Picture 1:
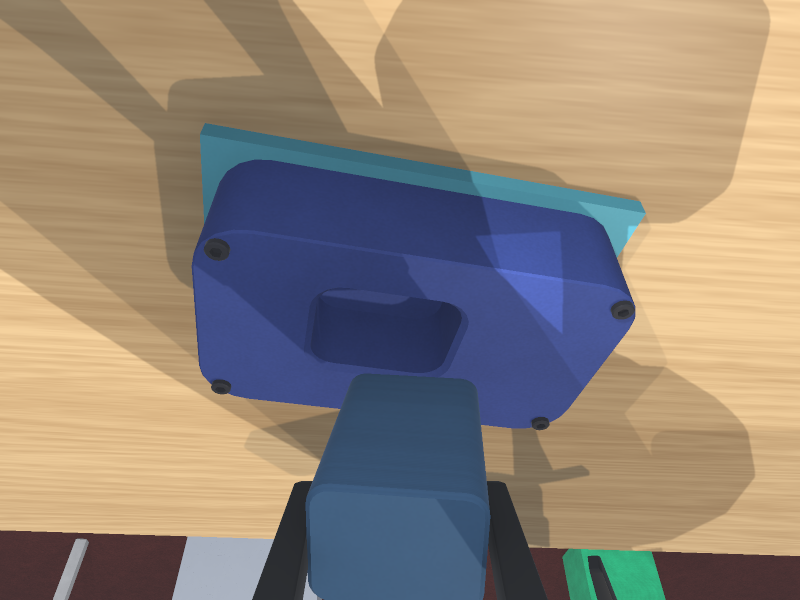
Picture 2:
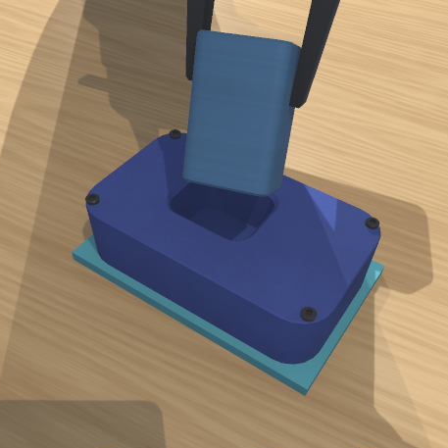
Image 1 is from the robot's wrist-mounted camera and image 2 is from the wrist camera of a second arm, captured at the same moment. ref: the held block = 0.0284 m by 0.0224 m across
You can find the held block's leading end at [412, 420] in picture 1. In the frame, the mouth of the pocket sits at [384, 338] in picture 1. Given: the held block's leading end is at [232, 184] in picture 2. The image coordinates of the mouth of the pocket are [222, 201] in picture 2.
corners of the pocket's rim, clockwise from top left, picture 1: [319, 288], [469, 309], [438, 380], [307, 364]
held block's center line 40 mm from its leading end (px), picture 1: [396, 543]
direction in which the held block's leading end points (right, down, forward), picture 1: [0.08, -0.29, 0.95]
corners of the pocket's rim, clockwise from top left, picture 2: [162, 203], [206, 164], [281, 198], [240, 243]
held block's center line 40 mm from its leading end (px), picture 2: [251, 47]
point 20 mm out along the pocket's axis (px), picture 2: [224, 155]
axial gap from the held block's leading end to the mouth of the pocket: 16.7 mm
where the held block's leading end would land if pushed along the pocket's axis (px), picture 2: [230, 221]
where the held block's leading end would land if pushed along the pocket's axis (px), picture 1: [411, 360]
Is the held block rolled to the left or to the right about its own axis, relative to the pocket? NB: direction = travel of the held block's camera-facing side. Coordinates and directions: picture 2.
right
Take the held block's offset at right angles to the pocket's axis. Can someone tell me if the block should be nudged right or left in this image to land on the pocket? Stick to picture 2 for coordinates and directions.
It should be nudged left.
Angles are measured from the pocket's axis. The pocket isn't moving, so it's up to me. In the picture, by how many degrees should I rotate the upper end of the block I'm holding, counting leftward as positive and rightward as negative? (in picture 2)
5°
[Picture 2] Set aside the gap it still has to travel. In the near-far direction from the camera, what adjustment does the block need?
Move it farther from the camera.
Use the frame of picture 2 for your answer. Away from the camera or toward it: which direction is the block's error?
Toward the camera.
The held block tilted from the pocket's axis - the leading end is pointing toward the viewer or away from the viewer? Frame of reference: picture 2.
toward
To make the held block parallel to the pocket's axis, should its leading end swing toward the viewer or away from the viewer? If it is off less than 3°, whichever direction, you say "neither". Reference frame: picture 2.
away
